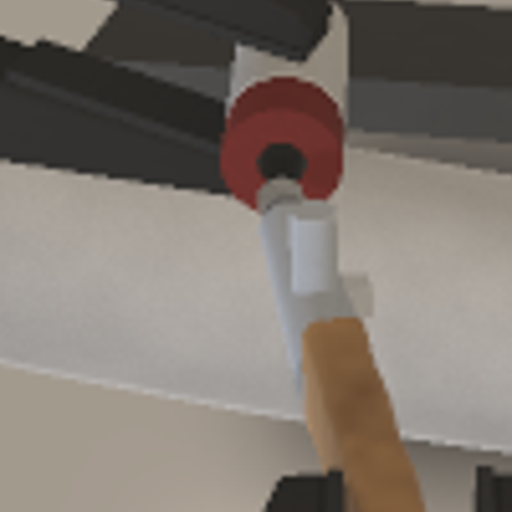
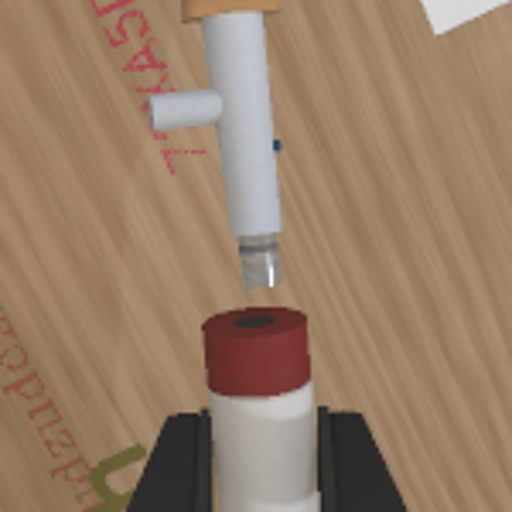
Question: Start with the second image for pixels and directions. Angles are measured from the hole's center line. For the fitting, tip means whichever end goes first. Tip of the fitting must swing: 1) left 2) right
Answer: 1
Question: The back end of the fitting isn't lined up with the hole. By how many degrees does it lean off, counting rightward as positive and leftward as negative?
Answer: -2°
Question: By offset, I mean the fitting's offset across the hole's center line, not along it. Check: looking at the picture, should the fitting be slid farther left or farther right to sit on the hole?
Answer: Farther left
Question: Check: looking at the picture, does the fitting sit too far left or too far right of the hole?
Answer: Too far right
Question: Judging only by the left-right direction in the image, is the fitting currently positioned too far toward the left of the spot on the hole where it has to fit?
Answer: No
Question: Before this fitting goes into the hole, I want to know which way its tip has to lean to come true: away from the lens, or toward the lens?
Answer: Away from the lens
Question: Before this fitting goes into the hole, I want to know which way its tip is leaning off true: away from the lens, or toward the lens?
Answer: Toward the lens
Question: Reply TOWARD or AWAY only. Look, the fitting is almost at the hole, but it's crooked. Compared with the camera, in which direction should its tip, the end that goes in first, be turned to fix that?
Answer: AWAY
